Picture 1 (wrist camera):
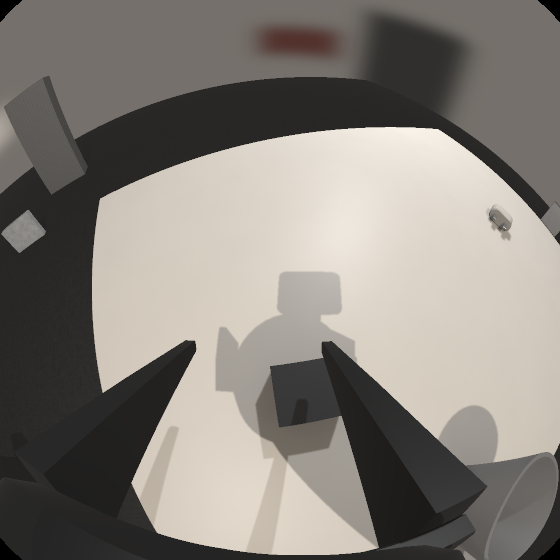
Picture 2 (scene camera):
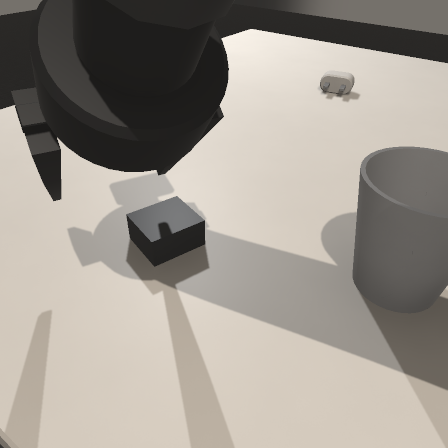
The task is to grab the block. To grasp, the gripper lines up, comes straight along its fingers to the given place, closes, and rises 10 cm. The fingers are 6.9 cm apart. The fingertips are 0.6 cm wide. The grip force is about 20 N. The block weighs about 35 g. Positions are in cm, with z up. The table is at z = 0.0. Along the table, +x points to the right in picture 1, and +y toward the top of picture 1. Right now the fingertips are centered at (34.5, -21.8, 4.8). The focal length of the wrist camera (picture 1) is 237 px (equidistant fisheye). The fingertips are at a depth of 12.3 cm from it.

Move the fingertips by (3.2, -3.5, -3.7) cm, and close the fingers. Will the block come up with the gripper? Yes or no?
Yes

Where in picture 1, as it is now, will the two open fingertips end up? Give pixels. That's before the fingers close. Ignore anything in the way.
(256, 412) and (360, 406)

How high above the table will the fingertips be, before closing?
1.1 cm

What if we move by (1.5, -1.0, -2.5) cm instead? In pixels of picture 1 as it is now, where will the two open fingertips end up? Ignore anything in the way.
(228, 371) and (337, 370)

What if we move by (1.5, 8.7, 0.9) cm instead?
(235, 218) and (333, 218)

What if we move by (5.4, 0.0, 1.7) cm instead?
(297, 338) and (423, 330)
